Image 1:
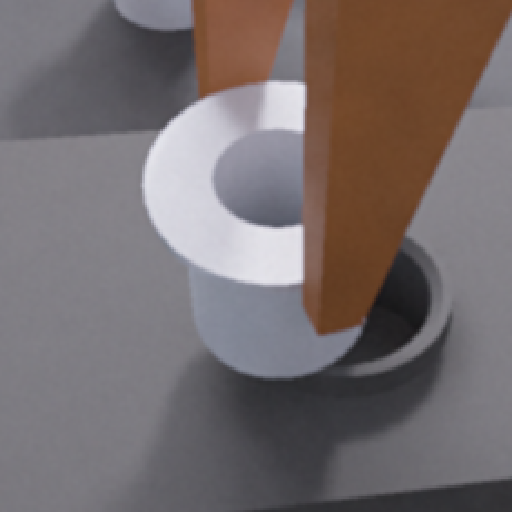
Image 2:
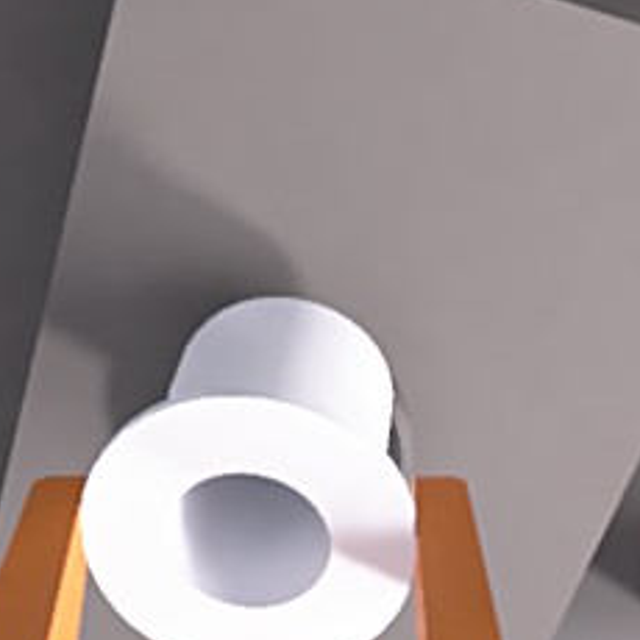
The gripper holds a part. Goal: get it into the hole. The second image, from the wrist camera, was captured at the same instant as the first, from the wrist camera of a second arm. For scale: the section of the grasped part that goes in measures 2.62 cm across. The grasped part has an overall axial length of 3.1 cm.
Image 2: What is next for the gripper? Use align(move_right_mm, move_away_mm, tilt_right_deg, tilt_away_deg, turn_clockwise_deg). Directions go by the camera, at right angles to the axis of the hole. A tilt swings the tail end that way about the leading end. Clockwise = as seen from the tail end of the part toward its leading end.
align(0.5, 11.0, 6, 0, 0)

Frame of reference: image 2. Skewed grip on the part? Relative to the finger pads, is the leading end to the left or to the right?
Right
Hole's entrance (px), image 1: (348, 290)
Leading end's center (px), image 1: (281, 304)
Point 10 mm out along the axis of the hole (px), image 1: (347, 248)
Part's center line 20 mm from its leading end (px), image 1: (279, 225)
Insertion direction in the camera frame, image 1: [-0.09, 0.70, 0.71]
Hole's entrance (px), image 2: (284, 459)
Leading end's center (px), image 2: (283, 392)
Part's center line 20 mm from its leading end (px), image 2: (261, 484)
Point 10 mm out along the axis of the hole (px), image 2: (282, 504)
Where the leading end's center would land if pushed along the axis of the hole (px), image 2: (284, 384)
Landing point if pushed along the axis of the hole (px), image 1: (281, 312)

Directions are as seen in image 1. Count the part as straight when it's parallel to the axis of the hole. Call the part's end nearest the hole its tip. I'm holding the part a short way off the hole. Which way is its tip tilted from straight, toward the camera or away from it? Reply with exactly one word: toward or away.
away

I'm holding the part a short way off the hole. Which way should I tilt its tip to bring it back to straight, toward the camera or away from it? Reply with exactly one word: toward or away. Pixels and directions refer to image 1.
toward
